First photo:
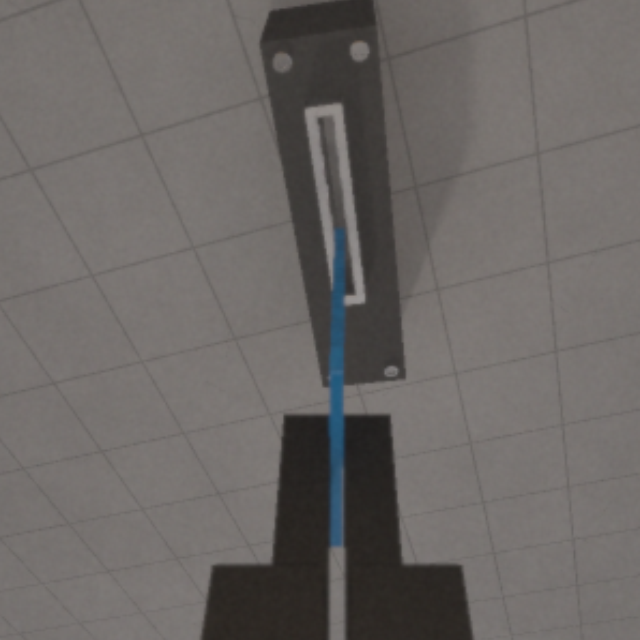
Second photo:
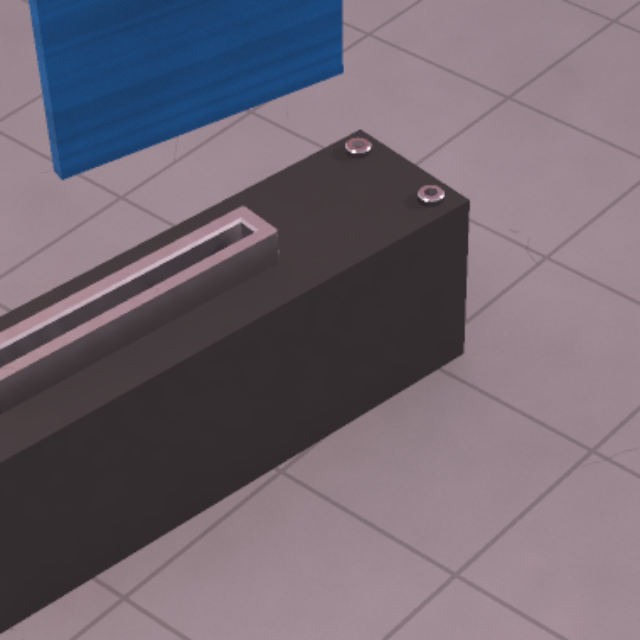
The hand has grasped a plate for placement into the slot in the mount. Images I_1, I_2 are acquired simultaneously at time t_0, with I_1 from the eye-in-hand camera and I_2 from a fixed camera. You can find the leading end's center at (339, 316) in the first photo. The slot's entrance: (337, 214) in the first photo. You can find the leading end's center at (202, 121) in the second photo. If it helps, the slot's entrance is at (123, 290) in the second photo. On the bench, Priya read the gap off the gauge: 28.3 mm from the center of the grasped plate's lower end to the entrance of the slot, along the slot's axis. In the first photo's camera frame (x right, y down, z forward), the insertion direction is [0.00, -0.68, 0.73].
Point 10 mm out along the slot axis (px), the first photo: (337, 229)
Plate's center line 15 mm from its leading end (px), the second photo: (196, 46)
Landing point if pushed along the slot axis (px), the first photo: (339, 271)
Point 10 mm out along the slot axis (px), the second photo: (118, 246)
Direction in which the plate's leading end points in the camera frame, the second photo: [0.00, 0.65, 0.76]
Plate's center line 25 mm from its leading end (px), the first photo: (338, 365)
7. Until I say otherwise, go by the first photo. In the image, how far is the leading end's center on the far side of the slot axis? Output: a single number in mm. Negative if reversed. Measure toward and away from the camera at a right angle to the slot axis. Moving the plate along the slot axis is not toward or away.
19.6
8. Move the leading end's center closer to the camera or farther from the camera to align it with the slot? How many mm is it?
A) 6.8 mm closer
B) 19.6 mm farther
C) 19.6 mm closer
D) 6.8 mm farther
C
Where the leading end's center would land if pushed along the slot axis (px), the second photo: (213, 251)
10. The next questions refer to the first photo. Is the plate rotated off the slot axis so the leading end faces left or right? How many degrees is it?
0 degrees
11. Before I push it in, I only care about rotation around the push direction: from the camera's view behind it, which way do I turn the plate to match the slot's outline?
Counterclockwise
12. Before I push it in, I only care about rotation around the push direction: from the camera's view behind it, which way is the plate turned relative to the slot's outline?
Clockwise
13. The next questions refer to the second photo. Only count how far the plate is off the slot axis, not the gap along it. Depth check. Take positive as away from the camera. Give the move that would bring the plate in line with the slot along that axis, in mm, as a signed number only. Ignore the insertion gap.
-9.3
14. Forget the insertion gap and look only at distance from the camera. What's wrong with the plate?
Too far from the camera.
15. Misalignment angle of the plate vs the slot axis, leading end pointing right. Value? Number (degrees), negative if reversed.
0
